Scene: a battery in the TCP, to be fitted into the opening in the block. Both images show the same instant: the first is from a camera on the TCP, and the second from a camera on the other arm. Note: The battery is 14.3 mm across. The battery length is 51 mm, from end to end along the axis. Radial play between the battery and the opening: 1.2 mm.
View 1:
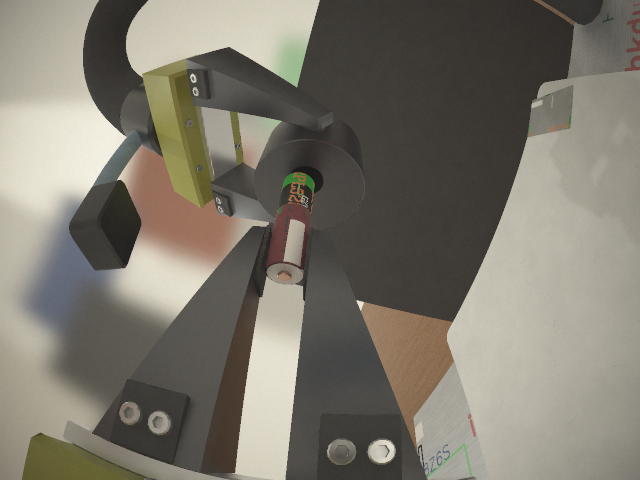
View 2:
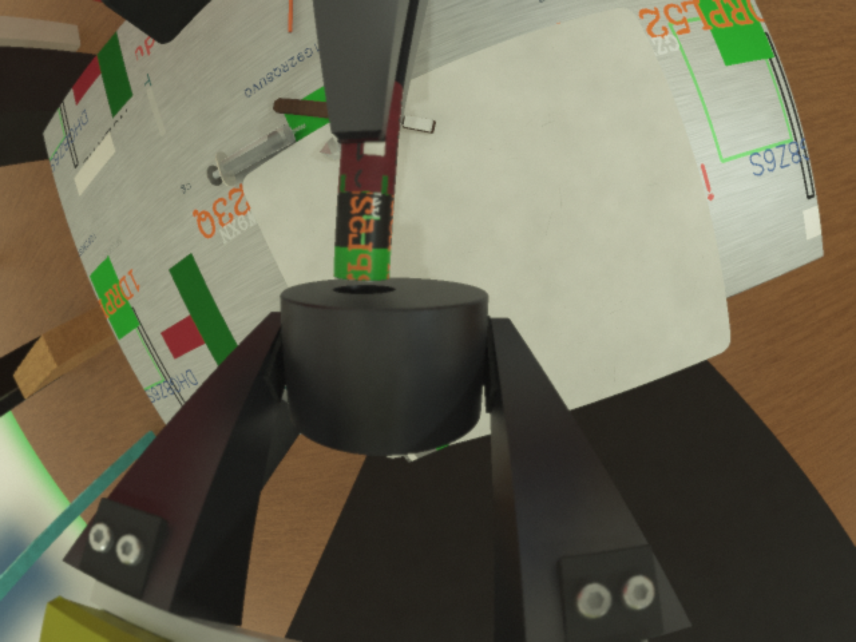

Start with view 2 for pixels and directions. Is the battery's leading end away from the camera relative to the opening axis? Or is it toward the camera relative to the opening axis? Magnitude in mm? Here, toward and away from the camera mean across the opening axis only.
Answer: 3 mm toward

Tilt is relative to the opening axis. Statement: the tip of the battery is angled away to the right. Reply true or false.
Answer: false
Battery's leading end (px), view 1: [299, 184]
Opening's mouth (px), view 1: [306, 180]
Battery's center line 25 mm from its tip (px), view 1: [292, 222]
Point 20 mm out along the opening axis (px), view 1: [301, 208]
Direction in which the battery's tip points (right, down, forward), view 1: [0.05, -0.75, 0.65]
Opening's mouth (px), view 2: [364, 289]
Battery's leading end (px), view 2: [361, 278]
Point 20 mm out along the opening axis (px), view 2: [364, 212]
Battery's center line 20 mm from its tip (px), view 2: [365, 198]
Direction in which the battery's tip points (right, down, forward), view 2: [-0.07, 0.97, 0.22]
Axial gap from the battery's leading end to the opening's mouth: 3 mm
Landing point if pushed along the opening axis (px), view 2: [361, 290]
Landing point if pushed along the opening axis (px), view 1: [299, 180]

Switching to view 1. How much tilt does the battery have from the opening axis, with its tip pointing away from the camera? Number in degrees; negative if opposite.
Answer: -3

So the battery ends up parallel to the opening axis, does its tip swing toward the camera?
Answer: No
